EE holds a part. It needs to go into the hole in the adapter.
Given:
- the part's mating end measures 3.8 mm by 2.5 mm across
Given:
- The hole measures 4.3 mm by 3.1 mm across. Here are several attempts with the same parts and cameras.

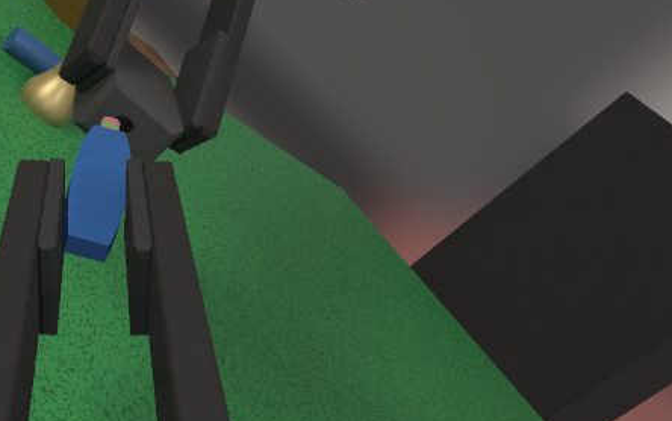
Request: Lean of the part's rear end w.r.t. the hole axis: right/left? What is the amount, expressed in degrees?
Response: 3.6° left
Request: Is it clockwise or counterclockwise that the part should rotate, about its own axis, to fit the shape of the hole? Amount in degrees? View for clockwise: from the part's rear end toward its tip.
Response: 26.7° clockwise
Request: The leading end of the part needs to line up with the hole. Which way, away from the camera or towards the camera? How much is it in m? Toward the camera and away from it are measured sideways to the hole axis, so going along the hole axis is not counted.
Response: 0.0015 m away
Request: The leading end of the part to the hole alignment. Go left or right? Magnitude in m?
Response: 0.0026 m right

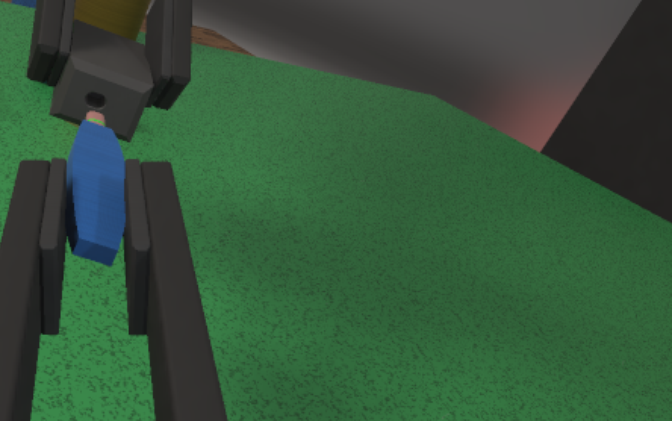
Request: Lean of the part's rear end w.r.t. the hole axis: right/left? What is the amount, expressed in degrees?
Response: 0.2° right
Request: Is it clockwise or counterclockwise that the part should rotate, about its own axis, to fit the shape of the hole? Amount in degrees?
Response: 0.0°
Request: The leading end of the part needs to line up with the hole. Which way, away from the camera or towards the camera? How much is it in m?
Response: 0.0000 m
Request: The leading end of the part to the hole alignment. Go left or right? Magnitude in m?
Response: 0.0000 m
